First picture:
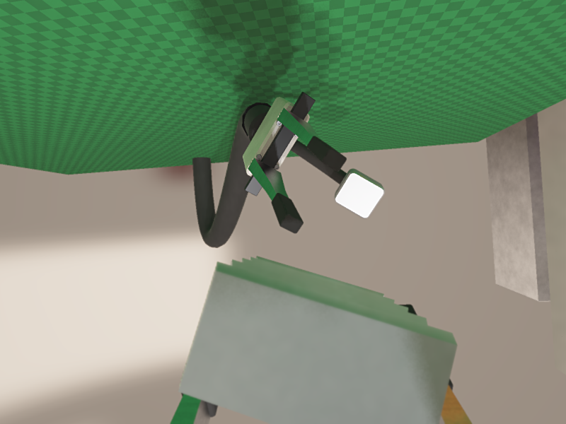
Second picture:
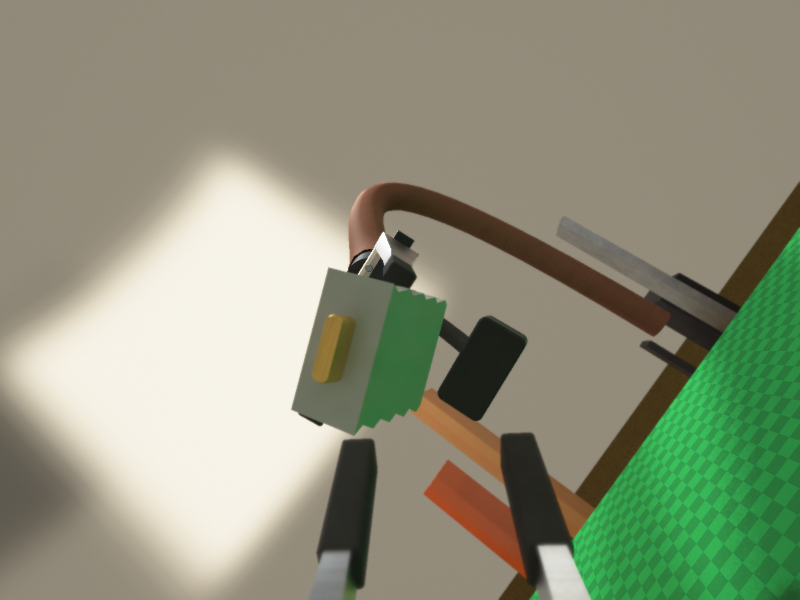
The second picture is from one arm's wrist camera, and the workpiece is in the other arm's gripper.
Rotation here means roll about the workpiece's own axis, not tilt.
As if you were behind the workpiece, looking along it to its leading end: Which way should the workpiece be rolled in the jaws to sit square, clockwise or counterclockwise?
Counterclockwise

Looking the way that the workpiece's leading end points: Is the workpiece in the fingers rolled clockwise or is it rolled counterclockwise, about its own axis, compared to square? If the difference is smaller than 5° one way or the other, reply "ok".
Clockwise

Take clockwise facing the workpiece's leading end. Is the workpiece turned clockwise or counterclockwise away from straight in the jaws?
Counterclockwise
